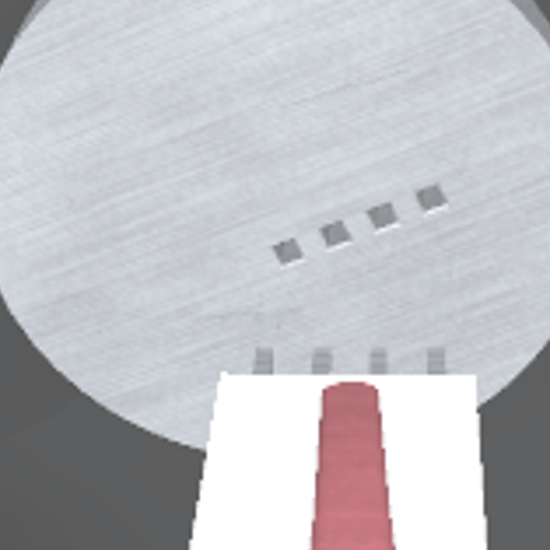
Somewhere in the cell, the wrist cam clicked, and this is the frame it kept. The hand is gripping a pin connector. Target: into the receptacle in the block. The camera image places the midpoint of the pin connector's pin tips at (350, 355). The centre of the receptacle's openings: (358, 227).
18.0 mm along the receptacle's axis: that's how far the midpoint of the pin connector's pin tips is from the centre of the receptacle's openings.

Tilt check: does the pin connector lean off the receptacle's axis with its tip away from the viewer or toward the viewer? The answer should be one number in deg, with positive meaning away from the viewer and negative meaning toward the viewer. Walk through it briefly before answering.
If it were straight, the pin connector would be seen about 34° from end-on
It's seen about 32° from end-on
Its back end leans 34 - 32 = 2° toward the viewer, so its tip points away from the viewer
Answer: 2

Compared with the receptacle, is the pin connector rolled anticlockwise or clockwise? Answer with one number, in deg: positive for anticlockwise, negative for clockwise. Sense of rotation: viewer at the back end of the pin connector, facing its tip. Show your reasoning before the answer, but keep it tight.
Across its tip, its midline runs from (256, 354) to (444, 355)
Matched to the receptacle, that would run from (265, 385) to (437, 324)
So it's rolled about 23° clockwise
Answer: -23

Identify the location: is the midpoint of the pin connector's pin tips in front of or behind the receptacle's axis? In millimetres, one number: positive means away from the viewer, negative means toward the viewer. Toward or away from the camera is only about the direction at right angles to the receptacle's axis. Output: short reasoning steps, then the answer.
Tip at (350, 355), receptacle at (358, 227)
Gap along the axis ≈ 18.0 mm
Pushed straight in, it lands at (352, 253)
Its miss has a component of 26.4 px away from the viewer
Scale that way ≈ 8.8 px/mm
Offset = 26.4 / 8.8 = 3.0 mm
Answer: 3.0

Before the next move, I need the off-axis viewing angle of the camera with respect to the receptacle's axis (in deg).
30 deg

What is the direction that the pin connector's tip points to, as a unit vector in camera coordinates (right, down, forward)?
[0.03, -0.34, 0.94]
